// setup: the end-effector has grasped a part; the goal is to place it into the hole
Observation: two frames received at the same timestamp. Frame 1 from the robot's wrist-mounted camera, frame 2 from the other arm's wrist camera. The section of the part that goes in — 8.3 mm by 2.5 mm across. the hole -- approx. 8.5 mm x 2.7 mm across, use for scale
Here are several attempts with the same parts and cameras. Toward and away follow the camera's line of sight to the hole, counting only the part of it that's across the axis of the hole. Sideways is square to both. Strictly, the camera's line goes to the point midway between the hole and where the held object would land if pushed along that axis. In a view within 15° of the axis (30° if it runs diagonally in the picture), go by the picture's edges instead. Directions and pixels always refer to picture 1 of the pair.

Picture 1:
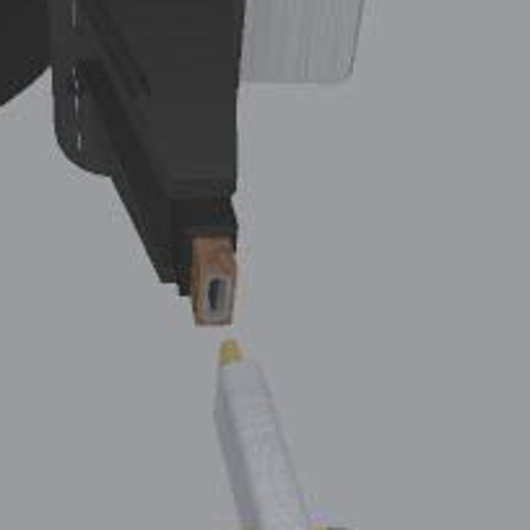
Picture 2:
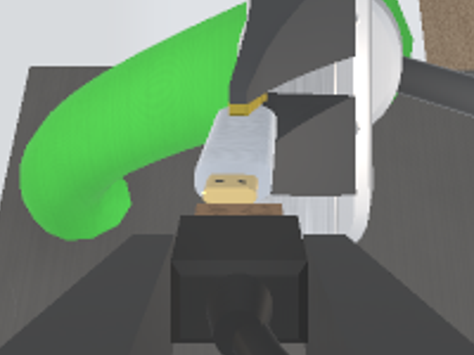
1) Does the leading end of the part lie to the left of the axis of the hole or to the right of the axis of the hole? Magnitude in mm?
left, 0.4 mm
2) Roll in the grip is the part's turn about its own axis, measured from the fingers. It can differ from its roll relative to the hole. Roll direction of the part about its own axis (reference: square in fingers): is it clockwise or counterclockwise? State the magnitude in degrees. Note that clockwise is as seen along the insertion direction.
0 degrees
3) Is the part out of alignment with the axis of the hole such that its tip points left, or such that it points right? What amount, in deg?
left, 3 degrees
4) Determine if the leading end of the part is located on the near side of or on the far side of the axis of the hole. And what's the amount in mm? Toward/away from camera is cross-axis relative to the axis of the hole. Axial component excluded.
far side, 1.5 mm
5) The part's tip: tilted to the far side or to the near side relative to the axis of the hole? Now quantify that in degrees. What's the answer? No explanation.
far side, 3 degrees
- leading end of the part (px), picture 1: [227, 359]

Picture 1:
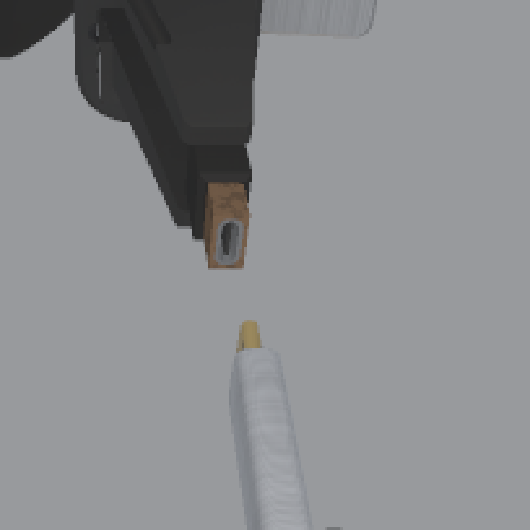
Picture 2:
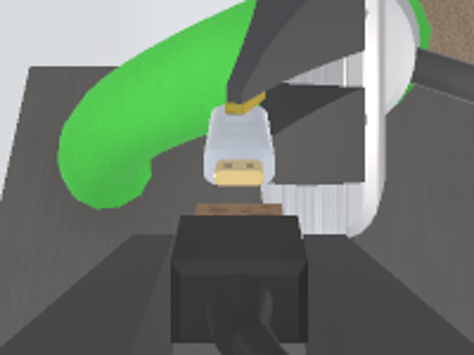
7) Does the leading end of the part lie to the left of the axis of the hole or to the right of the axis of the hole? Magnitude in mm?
0.0 mm
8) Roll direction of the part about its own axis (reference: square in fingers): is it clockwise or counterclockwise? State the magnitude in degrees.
0 degrees
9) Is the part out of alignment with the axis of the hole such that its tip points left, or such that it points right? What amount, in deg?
0 degrees
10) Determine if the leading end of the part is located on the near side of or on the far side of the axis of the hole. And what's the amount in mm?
0.0 mm
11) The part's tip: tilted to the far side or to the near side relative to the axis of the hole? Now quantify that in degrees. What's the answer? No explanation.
0 degrees
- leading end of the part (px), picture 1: [246, 338]

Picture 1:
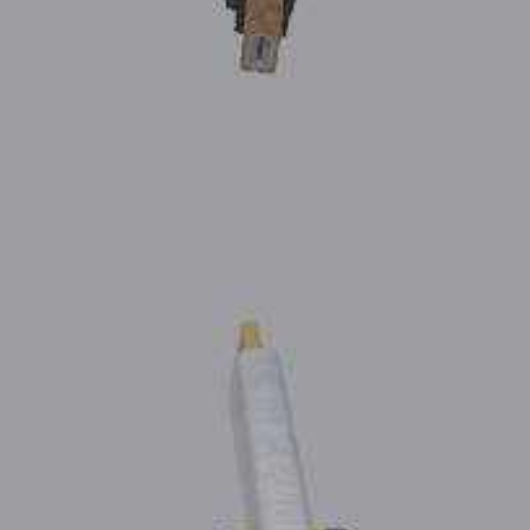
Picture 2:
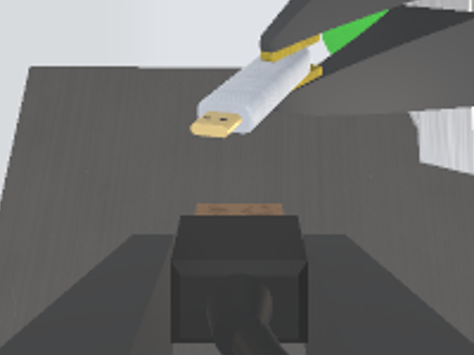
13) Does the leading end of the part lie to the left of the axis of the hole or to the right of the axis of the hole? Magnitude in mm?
right, 1.7 mm
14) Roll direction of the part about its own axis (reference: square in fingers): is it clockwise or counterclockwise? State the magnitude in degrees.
0 degrees
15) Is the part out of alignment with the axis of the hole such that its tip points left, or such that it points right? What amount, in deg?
left, 11 degrees
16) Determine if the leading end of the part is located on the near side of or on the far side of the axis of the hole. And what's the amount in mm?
far side, 6.1 mm
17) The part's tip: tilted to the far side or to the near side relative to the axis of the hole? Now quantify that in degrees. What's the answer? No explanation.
far side, 24 degrees
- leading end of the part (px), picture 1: [246, 338]

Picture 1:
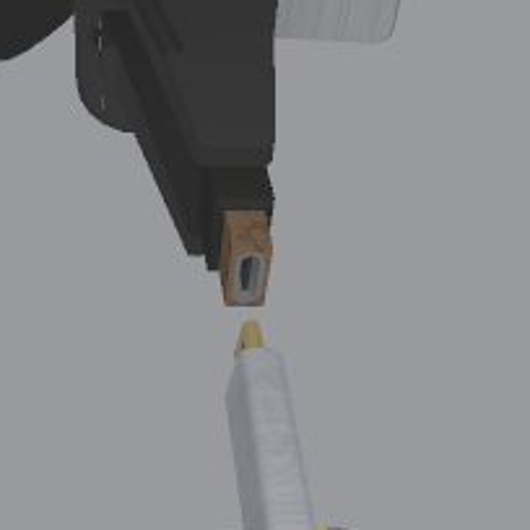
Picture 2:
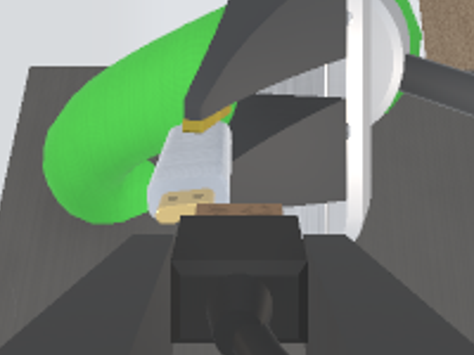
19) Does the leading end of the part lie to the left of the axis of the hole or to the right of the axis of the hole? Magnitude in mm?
left, 1.9 mm
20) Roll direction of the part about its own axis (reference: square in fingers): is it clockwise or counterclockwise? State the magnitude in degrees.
clockwise, 6 degrees
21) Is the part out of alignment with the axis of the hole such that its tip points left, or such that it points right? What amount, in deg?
0 degrees
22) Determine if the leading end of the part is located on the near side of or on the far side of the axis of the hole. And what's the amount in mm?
far side, 7.5 mm
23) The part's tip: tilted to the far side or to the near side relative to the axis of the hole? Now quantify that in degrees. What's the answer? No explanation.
0 degrees
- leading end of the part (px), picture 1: [246, 338]

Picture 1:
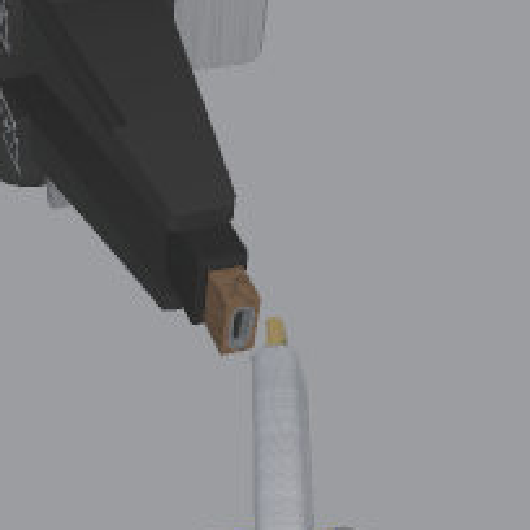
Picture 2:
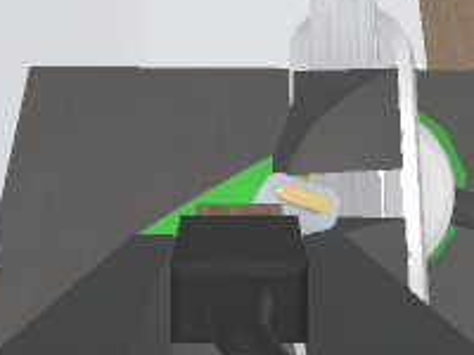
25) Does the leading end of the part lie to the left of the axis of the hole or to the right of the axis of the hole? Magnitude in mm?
right, 4.4 mm
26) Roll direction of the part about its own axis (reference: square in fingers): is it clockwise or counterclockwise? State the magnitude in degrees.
counterclockwise, 18 degrees
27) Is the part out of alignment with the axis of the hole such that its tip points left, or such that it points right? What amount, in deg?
right, 20 degrees
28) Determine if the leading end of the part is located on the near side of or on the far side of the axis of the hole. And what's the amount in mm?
near side, 9.0 mm
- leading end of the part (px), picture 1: [277, 334]
